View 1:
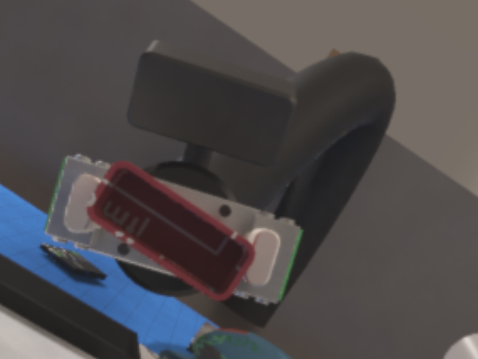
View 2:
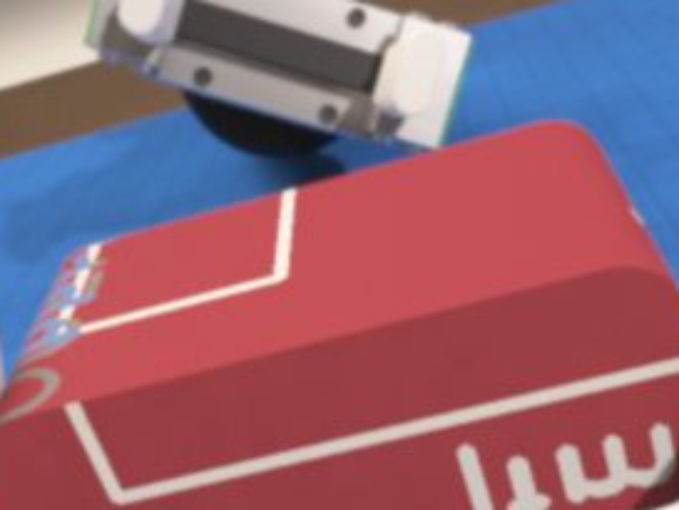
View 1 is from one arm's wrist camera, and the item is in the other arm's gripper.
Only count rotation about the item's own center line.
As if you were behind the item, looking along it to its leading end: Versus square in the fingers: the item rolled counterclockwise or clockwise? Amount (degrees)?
16.4 deg counterclockwise
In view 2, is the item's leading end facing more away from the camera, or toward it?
Away
